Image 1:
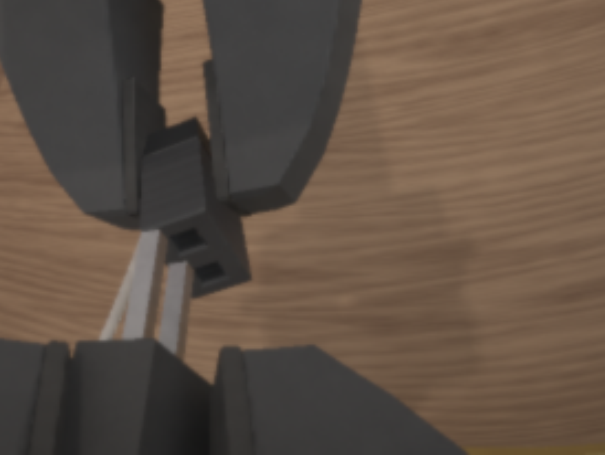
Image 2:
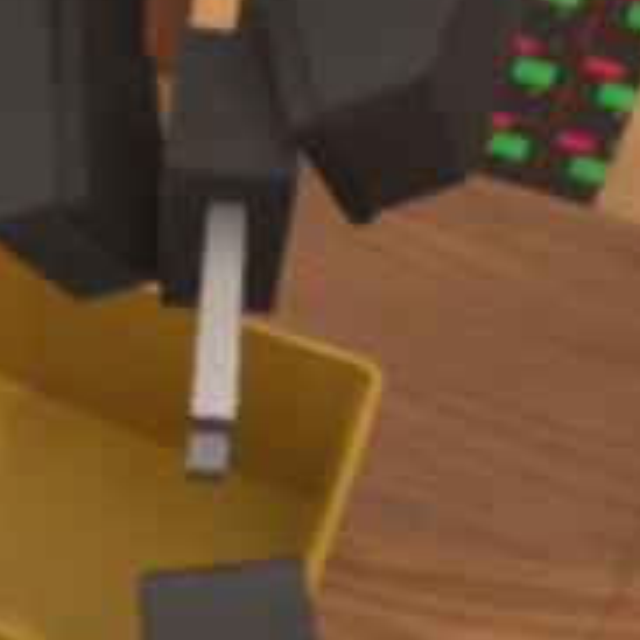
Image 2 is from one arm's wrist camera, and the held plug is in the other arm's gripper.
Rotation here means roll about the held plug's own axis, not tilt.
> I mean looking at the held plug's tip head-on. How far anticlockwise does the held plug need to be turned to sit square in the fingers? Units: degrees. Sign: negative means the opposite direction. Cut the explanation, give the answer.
27.1

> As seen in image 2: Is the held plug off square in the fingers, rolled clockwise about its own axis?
yes

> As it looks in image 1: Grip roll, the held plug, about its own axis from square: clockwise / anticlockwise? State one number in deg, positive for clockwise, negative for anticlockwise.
-27.1

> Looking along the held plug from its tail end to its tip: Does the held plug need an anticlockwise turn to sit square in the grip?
no
